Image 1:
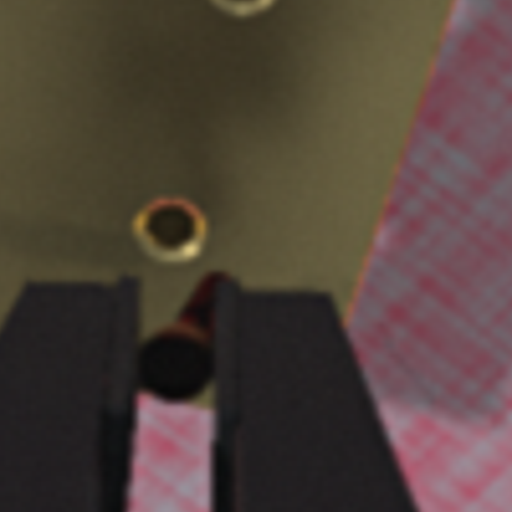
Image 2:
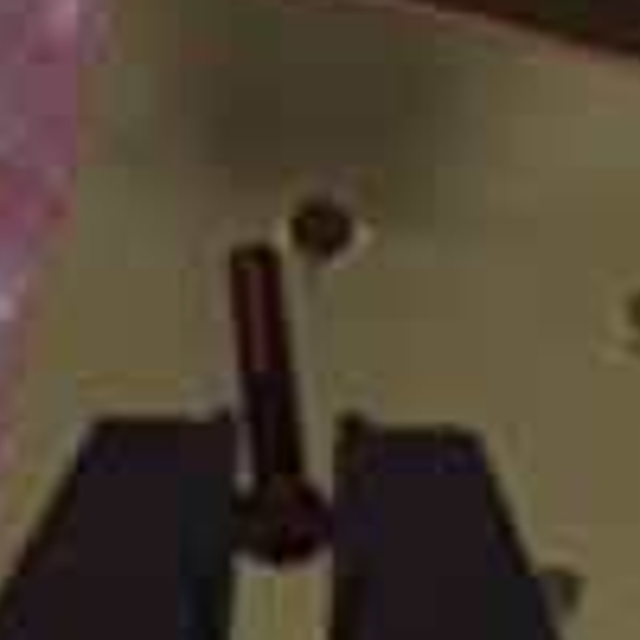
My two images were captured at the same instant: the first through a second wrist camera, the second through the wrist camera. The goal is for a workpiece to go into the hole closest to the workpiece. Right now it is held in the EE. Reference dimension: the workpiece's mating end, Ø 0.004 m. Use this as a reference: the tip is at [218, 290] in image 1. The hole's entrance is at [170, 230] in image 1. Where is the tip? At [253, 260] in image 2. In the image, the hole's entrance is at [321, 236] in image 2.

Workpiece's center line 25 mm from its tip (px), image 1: [177, 362]
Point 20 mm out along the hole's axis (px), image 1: [162, 335]
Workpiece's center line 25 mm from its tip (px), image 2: [283, 517]
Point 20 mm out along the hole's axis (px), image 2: [315, 364]
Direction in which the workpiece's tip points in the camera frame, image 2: [-0.12, -0.67, 0.74]
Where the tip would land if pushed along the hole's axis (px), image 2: [258, 211]
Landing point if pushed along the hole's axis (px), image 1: [219, 249]

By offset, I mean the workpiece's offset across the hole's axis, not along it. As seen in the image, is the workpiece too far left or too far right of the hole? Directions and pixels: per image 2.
Too far left

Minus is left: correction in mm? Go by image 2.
4.9 mm

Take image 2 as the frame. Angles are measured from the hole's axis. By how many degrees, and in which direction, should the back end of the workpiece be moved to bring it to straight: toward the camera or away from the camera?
15°, toward the camera

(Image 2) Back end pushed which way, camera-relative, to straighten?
Toward the camera.

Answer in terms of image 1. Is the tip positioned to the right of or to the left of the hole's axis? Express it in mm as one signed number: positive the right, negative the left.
4.8

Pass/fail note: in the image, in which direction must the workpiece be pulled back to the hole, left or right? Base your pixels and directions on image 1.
Left
